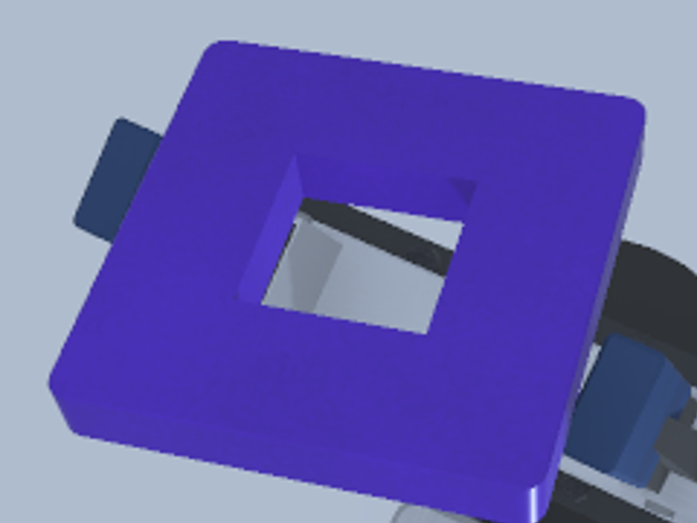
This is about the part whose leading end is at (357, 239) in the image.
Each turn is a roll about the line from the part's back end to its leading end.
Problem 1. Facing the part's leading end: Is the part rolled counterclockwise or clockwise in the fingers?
counterclockwise
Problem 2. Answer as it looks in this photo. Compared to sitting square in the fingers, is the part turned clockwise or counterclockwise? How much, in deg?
15° counterclockwise
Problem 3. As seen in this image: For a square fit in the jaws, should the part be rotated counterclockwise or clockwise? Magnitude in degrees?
15° clockwise
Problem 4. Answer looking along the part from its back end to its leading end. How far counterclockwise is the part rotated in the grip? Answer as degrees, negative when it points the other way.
-15
